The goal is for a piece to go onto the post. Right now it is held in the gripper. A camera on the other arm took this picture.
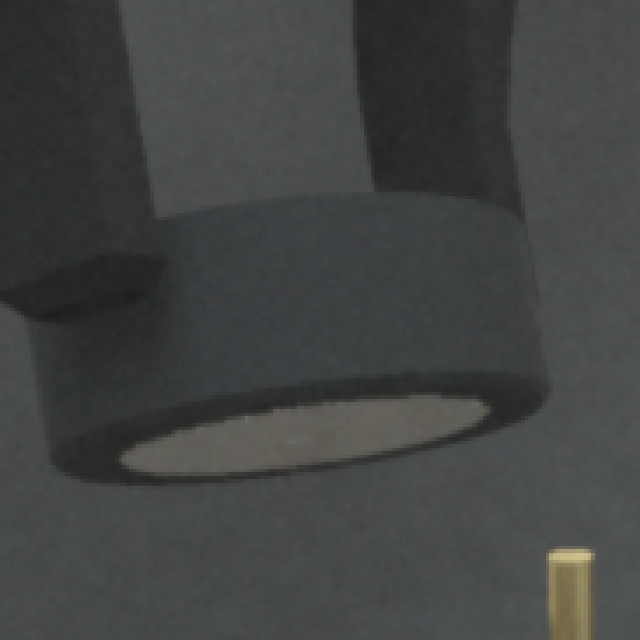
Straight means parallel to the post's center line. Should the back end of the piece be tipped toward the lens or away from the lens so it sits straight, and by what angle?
Toward the lens, 20°

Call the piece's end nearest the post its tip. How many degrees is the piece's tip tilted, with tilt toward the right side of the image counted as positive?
7°

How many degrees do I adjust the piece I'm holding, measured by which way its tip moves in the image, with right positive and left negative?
-7°

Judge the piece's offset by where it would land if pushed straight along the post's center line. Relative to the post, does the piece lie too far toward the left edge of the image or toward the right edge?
It lies too far toward the left edge.

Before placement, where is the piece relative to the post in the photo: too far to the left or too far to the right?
It's too far to the left.

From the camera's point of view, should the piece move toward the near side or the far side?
Toward the near side.

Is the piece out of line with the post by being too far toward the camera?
No
